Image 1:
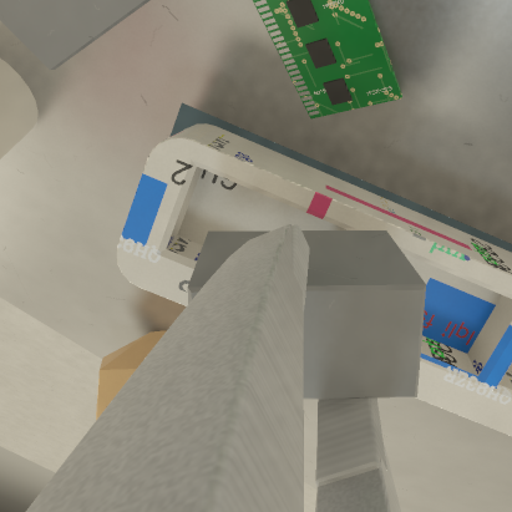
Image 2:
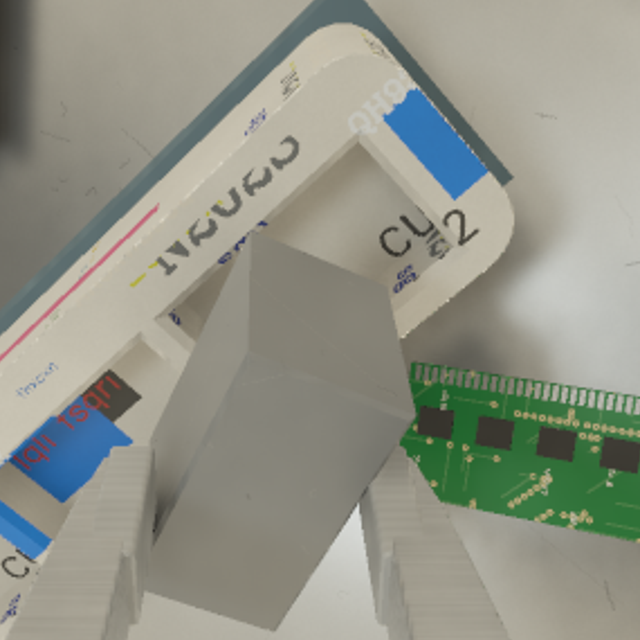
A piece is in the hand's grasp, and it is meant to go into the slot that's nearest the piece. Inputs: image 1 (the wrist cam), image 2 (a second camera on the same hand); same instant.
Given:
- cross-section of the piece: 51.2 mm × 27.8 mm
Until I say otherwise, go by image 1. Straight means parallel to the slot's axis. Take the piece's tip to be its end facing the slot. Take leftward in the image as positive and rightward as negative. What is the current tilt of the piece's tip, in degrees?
5°

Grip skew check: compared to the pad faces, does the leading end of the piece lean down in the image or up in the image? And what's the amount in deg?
0 deg

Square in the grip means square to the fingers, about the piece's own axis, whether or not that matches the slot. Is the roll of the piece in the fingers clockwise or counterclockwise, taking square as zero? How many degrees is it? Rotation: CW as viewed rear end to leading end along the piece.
clockwise, 24 deg

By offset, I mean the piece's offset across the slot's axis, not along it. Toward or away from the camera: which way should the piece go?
Toward the camera

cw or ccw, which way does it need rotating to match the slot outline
cw

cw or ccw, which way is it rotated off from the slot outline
ccw

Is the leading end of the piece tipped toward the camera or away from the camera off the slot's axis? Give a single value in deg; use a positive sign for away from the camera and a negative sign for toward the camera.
+2

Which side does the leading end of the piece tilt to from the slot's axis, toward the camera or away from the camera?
away
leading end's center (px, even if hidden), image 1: (297, 275)
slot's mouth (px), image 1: (257, 242)
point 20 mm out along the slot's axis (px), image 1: (249, 265)
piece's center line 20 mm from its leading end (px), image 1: (301, 302)
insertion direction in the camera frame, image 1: [0.05, -0.29, 0.96]
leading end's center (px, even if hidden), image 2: (262, 364)
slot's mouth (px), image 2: (308, 285)
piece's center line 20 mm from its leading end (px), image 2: (262, 423)
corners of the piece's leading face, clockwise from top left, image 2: (253, 233), (380, 286), (270, 475), (155, 434)
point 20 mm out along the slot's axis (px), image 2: (315, 326)
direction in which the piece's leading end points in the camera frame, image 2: [0.00, -0.54, 0.84]
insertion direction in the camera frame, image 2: [-0.02, -0.46, 0.89]
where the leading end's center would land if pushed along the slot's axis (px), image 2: (261, 331)
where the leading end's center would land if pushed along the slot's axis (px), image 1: (299, 257)

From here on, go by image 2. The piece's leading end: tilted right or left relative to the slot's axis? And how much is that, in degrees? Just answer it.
right, 2 deg

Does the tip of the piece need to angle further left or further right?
Further left

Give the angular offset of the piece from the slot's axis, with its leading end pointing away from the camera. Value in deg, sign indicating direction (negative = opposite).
-5

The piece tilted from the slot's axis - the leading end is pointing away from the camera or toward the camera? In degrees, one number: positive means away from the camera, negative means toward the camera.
-5
